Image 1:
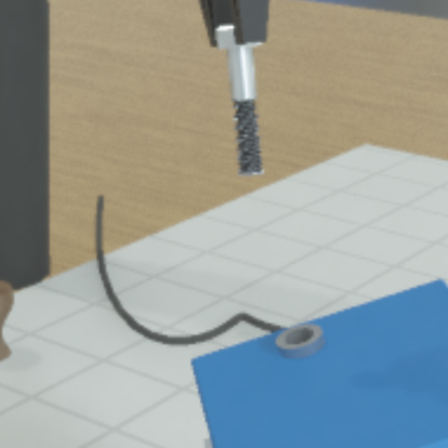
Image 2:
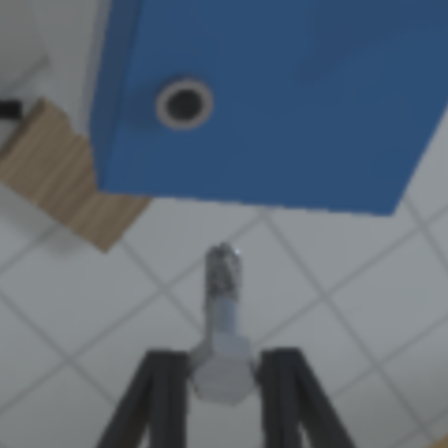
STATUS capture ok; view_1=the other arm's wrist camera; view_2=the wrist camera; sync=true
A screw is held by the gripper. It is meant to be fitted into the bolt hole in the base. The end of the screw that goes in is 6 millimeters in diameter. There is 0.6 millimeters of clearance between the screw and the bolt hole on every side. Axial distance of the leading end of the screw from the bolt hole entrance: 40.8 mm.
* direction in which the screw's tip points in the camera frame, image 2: [-0.01, -0.64, 0.77]
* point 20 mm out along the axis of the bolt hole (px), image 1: (276, 257)
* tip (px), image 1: (251, 173)
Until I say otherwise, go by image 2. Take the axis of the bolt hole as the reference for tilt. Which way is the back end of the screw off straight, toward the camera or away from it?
Toward the camera, by 16°.
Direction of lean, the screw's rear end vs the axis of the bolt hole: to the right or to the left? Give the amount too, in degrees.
left, 7°
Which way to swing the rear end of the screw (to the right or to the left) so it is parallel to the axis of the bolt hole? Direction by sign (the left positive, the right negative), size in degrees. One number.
-7
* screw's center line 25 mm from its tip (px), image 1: (240, 62)
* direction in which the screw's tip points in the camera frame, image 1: [0.10, 0.99, -0.03]
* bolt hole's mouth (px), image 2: (184, 105)
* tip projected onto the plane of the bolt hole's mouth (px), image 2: (184, 106)
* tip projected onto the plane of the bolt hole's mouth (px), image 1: (298, 336)
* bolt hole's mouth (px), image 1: (299, 336)
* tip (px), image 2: (222, 258)
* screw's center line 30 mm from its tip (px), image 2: (223, 366)
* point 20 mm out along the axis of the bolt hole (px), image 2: (202, 174)
